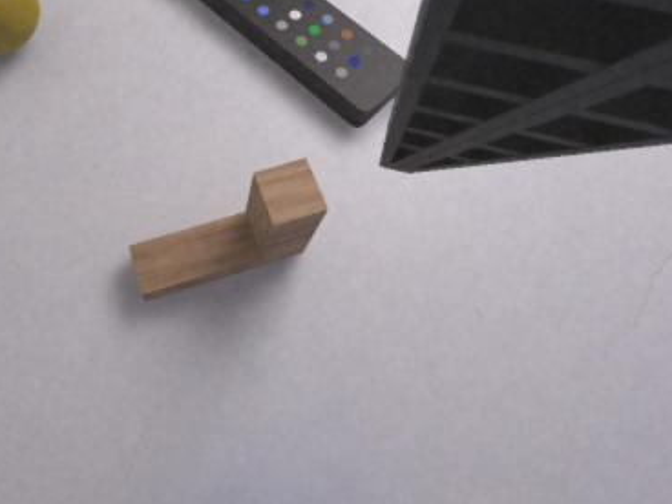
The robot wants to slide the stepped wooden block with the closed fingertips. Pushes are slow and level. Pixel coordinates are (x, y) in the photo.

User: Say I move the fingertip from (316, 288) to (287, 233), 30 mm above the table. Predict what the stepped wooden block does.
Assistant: It slides, and turns counterclockwise by about 10° (seen from above).
